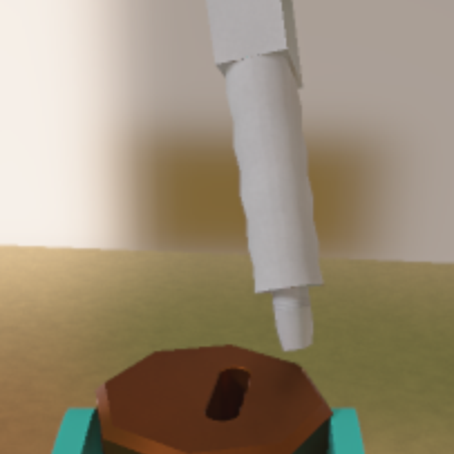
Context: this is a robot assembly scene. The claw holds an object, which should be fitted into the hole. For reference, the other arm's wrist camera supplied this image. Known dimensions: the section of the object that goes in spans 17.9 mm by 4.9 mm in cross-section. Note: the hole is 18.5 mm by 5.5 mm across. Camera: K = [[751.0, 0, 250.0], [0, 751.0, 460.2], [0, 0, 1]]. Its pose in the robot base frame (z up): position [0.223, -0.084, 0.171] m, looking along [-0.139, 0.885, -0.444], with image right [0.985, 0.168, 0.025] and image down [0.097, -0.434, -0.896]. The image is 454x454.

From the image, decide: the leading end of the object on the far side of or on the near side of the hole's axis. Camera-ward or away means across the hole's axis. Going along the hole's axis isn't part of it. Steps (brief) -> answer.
Leading end at [298, 346], hole at [228, 391]
Gap along the axis ≈ 2.9 mm
Pushed straight in, it lands at [297, 361]
Its miss has a component of 33.0 px to the far side
Scale that way ≈ 2.71 px/mm
Offset = 33.0 / 2.71 = 12.2 mm
Answer: far side
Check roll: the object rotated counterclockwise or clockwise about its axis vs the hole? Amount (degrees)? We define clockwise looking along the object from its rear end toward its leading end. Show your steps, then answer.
Across its leading end, its midline runs from [287, 348] to [309, 345]
Matched to the hole, that would run from [287, 348] to [309, 345]
So it's rolled about 0°
Answer: 0 degrees
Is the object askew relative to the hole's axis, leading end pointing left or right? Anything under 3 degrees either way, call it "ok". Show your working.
Leading end at [298, 346]
50 mm back along its center line: [258, 48]
If it were straight, that would be at [319, 26]
The difference has a component of 57.8 px left
At about 6.47 px/mm, that's 57.8 / 6.47 = 8.9 mm
Its rear end leans asin(8.9 / 50) = 10° that way, so its leading end points right
Answer: right
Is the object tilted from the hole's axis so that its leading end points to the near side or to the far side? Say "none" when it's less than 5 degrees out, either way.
near side
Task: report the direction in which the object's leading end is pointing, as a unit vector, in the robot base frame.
[0.21, -0.23, -0.95]
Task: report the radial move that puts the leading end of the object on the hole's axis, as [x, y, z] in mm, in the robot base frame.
[-10.0, -13.6, -1.7]
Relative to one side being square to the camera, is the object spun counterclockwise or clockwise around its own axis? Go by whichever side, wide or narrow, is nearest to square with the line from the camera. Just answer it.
clockwise
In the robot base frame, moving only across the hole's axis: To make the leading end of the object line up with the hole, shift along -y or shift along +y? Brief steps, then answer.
Move right ≈ -11.8 mm, along [0.99, 0.14, 0.00]
Move to the far side ≈ -12.2 mm, along [-0.14, 0.98, 0.14]
y: -11.8 × 0.14 + -12.2 × 0.98 = -13.6 mm
Answer: -y
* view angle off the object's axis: 87 degrees
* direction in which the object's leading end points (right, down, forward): [0.14, 0.97, 0.19]
